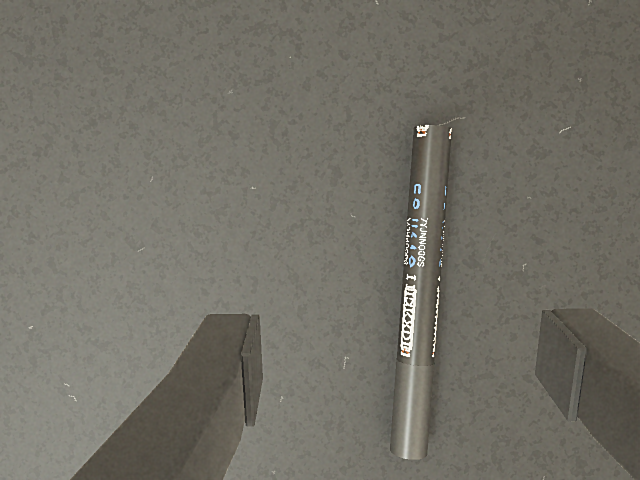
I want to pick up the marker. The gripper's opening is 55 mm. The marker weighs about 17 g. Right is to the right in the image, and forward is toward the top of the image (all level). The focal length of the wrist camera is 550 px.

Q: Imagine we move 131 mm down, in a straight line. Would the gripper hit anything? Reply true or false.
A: true
